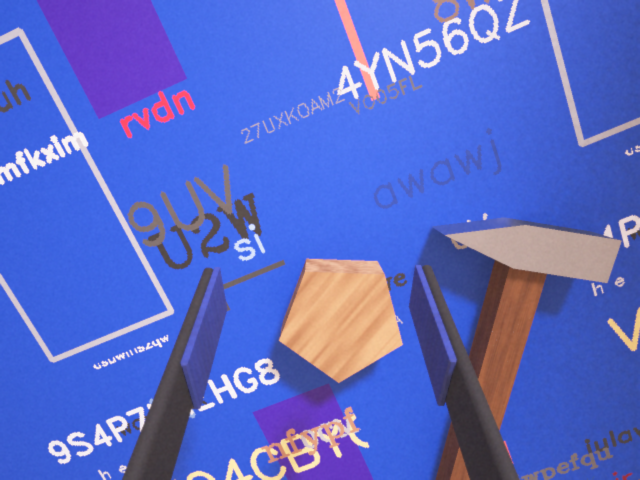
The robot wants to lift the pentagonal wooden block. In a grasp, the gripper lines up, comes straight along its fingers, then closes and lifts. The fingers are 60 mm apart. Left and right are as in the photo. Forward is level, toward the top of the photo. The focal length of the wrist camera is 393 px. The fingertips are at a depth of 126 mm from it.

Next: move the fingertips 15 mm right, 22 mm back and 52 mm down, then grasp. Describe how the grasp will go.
The fingers miss it, and close on air.
